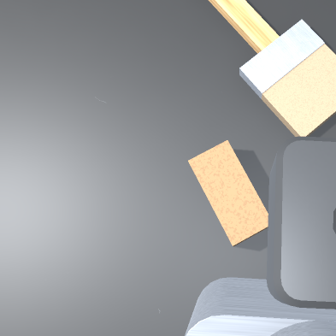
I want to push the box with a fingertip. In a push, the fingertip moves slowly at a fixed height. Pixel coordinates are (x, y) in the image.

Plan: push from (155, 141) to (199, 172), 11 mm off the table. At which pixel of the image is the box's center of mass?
(230, 194)

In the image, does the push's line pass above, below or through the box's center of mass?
Through it

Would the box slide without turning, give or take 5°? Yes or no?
Yes
